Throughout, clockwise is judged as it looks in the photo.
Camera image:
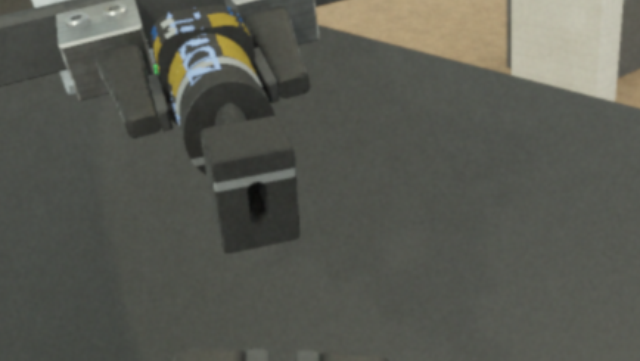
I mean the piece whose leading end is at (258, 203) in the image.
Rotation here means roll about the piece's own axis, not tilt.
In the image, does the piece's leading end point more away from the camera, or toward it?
toward
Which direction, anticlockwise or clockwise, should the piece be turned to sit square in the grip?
anticlockwise
